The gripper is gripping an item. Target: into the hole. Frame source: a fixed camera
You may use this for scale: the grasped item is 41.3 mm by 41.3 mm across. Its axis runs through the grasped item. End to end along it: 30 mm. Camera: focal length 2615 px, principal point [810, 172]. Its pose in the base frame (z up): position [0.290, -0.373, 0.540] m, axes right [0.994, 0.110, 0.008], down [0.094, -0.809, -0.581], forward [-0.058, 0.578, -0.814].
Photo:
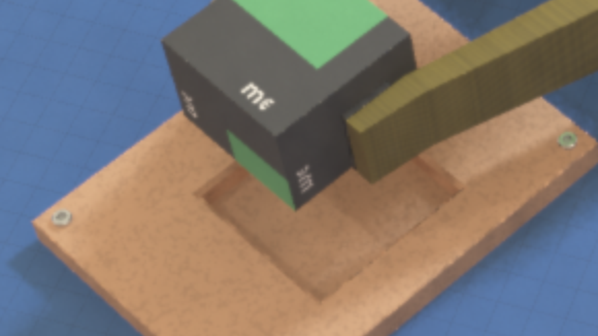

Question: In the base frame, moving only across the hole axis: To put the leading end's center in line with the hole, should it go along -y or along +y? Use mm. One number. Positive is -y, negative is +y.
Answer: 7.5
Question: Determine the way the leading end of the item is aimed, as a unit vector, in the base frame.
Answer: [0.00, 0.00, -1.00]
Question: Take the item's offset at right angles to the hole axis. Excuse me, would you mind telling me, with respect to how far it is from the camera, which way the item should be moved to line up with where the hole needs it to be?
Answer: Nearer the camera
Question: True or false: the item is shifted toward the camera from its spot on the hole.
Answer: False
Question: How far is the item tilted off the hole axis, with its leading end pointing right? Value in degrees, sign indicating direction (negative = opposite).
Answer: 0
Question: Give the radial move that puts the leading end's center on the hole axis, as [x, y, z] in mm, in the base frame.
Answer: [4.7, -7.5, 0.0]
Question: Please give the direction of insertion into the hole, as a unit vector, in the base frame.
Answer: [0.00, 0.00, -1.00]
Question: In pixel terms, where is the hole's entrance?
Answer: [329, 190]
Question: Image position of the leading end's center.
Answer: [304, 113]
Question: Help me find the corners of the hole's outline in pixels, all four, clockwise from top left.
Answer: [199, 193], [338, 87], [459, 186], [320, 298]
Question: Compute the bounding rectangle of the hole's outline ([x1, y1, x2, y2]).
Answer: [199, 87, 459, 298]
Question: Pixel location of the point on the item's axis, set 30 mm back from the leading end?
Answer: [285, 36]
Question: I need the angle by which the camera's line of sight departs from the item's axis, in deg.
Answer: 38 degrees
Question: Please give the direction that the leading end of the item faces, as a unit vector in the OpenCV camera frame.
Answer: [-0.01, 0.58, 0.81]
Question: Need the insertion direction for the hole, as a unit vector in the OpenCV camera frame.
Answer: [-0.01, 0.58, 0.81]
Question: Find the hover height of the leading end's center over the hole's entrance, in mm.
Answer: 21.1 mm
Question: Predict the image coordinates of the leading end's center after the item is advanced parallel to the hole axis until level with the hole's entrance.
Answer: [317, 164]
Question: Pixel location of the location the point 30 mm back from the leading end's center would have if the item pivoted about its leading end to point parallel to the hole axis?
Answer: [285, 36]
